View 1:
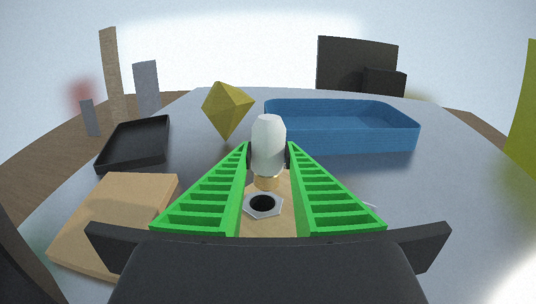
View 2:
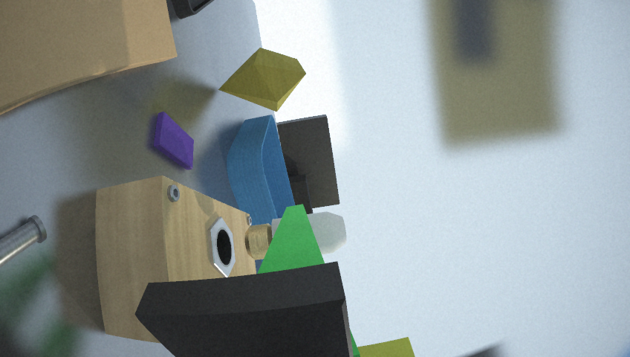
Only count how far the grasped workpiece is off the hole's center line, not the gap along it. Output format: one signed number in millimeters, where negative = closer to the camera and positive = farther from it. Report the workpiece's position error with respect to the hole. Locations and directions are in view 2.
5.0
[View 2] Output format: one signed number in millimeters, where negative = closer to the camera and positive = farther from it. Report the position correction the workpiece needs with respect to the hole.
-5.0
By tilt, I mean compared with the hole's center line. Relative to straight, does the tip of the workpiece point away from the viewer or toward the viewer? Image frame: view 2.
toward
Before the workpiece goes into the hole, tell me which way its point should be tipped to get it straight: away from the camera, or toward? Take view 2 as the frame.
Away
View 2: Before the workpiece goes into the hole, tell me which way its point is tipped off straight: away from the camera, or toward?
Toward
